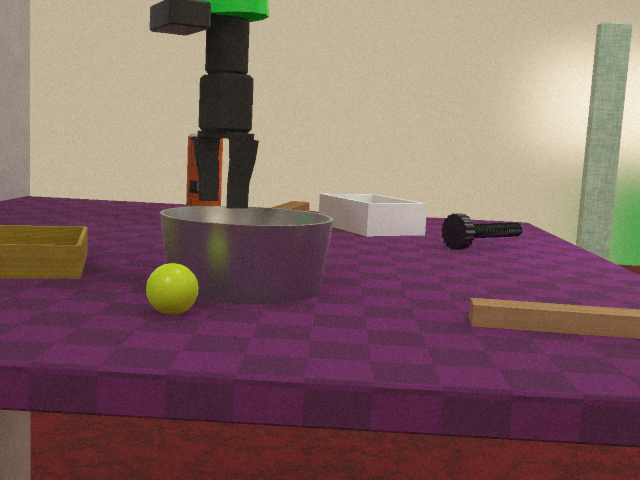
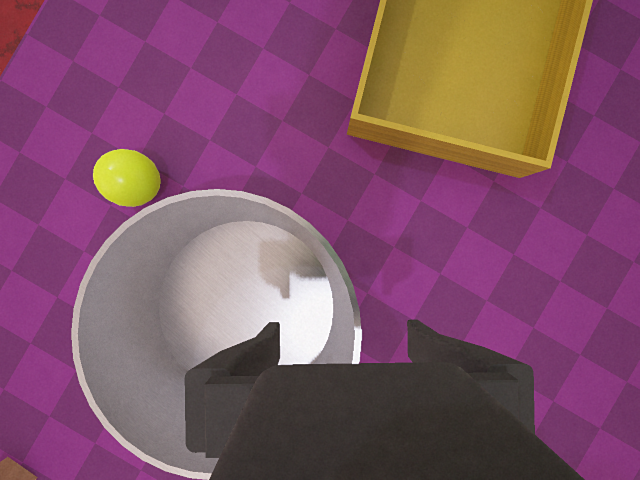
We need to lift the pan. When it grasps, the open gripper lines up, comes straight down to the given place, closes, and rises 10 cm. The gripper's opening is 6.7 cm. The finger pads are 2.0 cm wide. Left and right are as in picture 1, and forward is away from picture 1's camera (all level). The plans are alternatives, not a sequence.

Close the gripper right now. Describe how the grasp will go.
The fingers miss it, and close on air.

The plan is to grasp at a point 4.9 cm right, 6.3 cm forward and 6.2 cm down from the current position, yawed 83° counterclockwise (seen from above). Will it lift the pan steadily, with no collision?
No

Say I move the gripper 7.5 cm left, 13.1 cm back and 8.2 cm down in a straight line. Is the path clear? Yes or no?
No

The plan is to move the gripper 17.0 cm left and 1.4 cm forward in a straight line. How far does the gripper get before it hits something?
All the way
